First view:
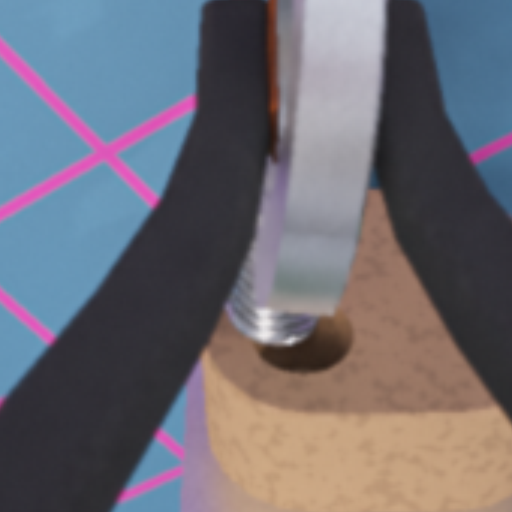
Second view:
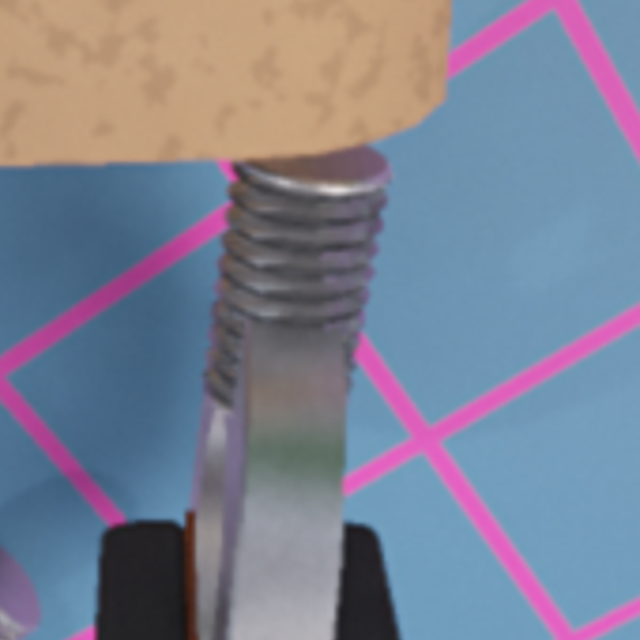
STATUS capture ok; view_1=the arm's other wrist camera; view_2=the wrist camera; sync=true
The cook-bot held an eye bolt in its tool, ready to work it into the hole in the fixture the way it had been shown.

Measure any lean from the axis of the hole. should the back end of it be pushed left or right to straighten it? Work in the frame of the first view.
left
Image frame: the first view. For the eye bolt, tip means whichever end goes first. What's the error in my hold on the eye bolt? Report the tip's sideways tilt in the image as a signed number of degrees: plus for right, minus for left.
-7°
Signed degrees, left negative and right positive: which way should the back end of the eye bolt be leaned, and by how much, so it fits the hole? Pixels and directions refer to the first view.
-7°
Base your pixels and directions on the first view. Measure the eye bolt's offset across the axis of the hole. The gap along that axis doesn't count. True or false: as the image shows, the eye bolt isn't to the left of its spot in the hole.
False
